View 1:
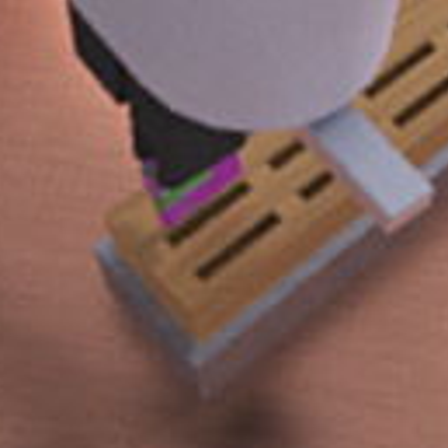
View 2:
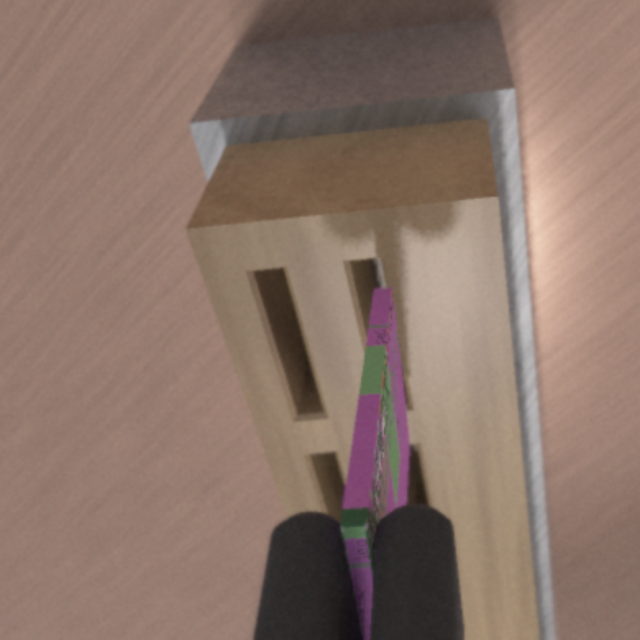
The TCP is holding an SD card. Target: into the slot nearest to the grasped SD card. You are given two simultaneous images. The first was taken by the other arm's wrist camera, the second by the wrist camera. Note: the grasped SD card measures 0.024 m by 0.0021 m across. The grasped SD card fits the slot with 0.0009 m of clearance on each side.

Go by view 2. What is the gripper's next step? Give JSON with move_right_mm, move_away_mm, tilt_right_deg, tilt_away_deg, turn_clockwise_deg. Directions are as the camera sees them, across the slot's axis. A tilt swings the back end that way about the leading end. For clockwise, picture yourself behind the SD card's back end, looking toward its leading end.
{"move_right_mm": -1.8, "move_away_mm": 0.4, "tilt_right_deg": 1, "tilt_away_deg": 5, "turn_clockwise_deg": -3}
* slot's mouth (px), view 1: [208, 212]
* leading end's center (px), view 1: [202, 199]
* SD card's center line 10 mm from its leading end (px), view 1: [197, 181]
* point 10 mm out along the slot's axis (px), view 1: [206, 194]
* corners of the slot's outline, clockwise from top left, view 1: [163, 237], [242, 178], [251, 188], [172, 248]
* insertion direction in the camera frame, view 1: [-0.03, 0.49, 0.87]
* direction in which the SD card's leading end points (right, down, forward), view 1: [0.04, 0.44, 0.90]
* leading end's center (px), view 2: [393, 367]
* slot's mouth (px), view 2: [380, 340]
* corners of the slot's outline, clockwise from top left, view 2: [348, 264], [380, 260], [409, 407], [381, 410]
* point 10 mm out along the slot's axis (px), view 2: [375, 401]
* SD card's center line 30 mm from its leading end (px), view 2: [371, 600]
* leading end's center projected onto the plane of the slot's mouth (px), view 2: [394, 338]
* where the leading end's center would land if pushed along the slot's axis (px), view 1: [203, 208]
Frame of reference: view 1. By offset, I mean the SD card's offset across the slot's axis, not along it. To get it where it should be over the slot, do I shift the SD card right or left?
right
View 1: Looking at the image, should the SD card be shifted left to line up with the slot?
No
